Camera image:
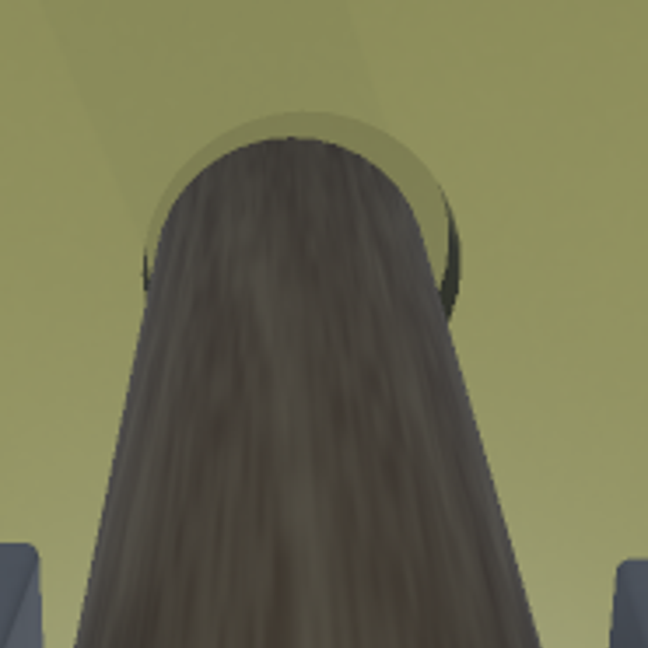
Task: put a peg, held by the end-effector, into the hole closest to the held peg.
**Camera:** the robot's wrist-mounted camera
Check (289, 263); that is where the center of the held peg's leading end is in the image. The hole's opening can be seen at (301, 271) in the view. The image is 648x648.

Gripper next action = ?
It's lined up and straight, so guide it straight in.

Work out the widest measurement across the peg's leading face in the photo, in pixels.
200 px

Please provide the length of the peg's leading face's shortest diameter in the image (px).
193 px

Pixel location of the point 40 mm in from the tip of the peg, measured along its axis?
(299, 538)

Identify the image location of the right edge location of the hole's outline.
(459, 243)

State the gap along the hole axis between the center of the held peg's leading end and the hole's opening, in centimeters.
0.14 cm

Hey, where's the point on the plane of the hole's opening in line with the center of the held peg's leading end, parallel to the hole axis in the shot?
(288, 257)
